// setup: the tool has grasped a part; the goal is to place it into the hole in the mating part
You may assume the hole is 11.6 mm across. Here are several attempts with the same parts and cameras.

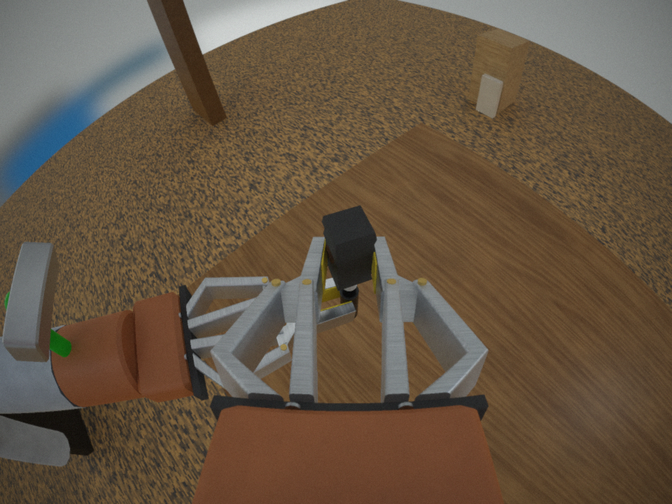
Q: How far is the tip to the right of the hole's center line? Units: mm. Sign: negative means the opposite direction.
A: 0.0
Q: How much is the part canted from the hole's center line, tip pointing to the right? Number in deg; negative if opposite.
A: 0
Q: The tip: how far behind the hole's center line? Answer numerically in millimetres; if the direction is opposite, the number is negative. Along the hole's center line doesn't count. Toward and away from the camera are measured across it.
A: 0.0
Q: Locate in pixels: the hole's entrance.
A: (349,290)

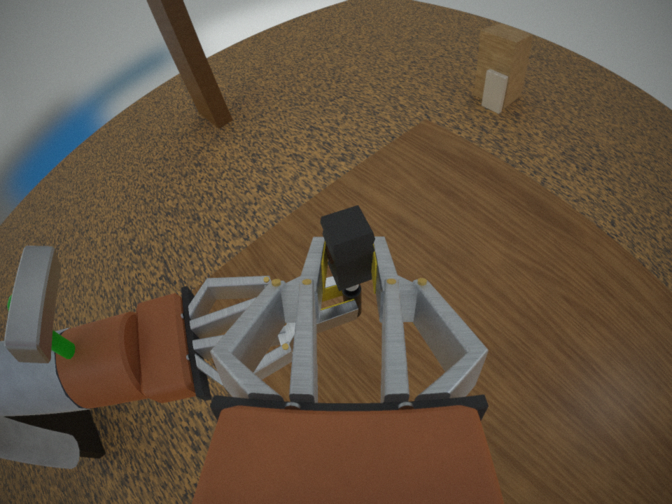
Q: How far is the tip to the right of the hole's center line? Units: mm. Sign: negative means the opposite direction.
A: 0.0
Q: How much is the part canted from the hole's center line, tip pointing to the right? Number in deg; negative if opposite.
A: 0
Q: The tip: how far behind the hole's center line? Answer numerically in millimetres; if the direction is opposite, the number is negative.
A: 0.0
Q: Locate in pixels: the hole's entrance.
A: (351,288)

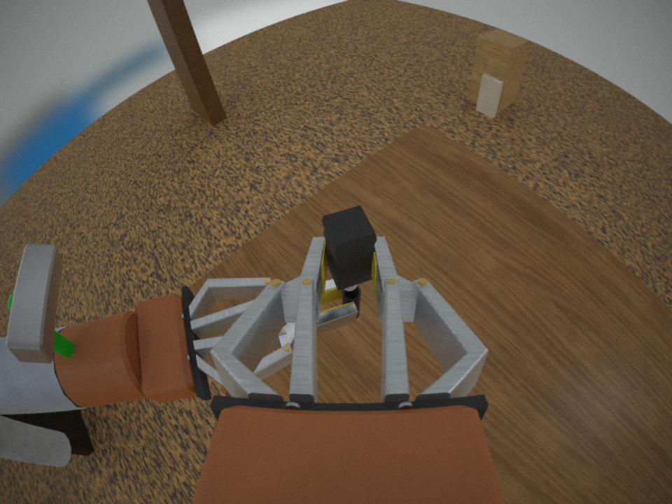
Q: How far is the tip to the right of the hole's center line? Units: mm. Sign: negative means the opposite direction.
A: -1.6
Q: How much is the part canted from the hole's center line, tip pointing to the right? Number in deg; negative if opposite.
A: 0
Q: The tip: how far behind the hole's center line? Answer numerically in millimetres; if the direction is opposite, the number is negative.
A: -0.2
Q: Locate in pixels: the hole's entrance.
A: (351,291)

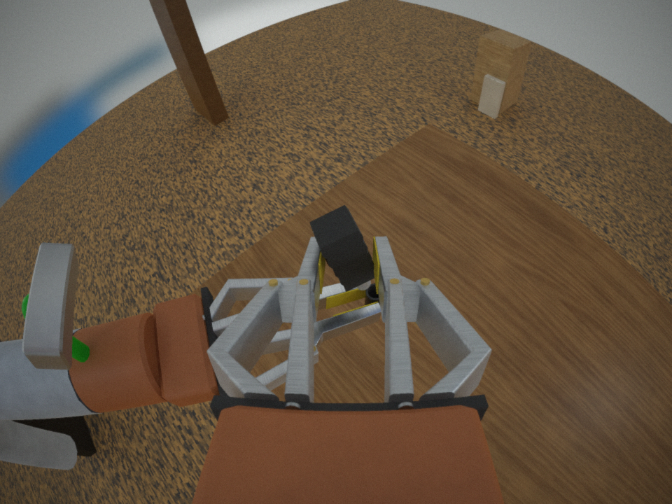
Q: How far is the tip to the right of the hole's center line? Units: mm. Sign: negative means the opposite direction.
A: -9.6
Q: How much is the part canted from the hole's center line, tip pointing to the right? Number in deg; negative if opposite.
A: +15
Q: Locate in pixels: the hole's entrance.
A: (375,291)
